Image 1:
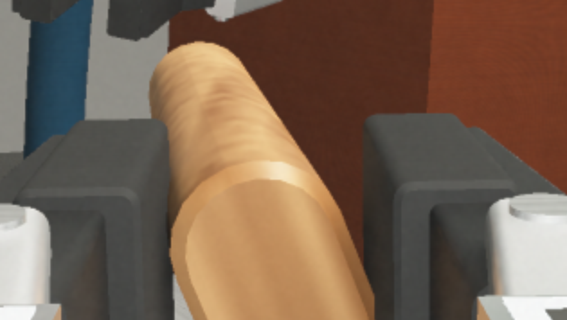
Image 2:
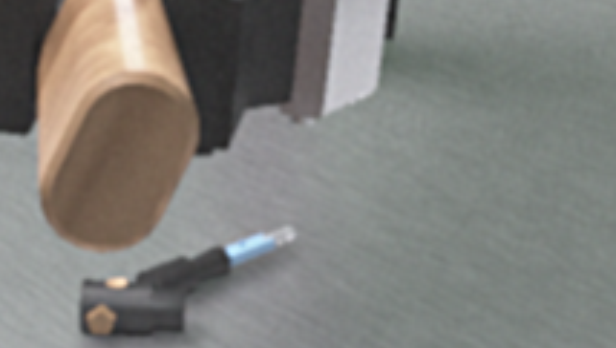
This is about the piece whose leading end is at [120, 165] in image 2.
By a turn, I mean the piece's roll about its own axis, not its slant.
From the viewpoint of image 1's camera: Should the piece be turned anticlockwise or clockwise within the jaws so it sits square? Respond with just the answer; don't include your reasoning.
clockwise

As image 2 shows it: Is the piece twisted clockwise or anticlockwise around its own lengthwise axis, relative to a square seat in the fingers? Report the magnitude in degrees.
clockwise, 20°

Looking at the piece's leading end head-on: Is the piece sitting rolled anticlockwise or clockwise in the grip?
clockwise
